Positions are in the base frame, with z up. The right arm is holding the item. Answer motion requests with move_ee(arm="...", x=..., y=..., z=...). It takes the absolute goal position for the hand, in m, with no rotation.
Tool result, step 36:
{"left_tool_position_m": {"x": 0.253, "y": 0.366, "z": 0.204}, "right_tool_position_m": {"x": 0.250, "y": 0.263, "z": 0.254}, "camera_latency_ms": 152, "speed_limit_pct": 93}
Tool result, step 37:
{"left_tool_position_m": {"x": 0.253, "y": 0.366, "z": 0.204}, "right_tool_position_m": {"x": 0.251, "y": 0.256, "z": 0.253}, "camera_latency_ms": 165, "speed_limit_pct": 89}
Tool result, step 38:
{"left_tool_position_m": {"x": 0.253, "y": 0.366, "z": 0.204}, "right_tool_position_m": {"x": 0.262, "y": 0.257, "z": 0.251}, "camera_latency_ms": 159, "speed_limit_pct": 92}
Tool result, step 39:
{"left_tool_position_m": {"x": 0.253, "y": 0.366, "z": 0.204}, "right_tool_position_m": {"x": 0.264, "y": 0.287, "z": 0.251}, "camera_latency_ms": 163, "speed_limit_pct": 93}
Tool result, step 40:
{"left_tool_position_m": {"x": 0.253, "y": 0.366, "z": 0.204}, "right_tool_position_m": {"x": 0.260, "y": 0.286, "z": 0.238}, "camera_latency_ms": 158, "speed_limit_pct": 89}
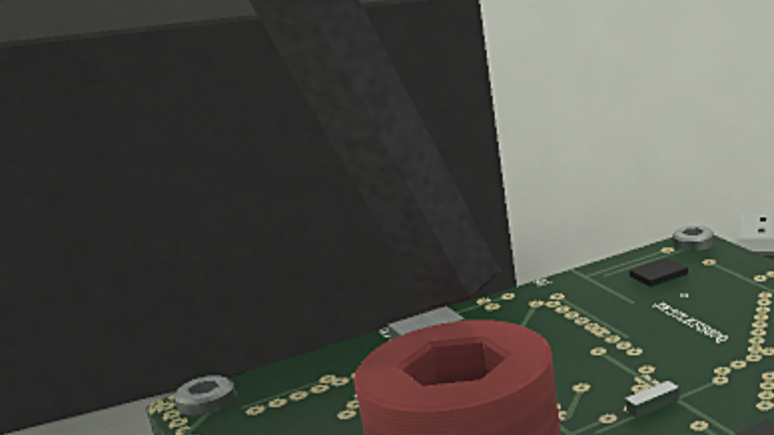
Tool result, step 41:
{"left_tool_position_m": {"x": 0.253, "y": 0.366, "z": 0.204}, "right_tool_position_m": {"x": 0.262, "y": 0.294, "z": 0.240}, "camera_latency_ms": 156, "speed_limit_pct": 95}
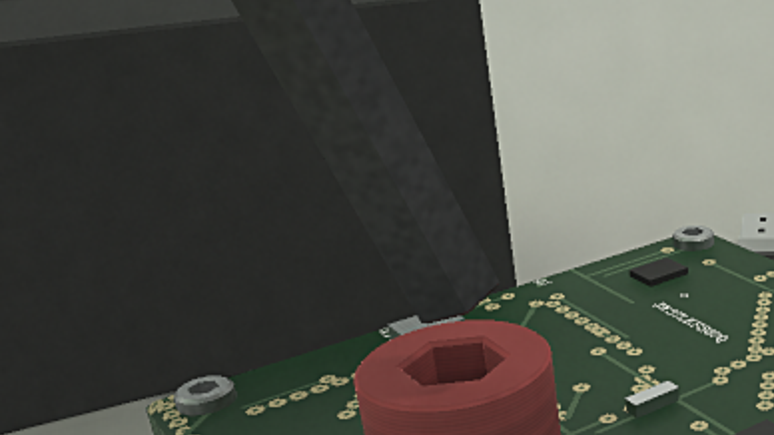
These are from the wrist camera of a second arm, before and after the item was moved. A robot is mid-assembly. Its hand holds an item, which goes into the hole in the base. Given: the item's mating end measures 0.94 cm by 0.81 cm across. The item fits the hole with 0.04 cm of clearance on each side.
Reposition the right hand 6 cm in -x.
move_ee(arm="right", x=0.202, y=0.294, z=0.240)
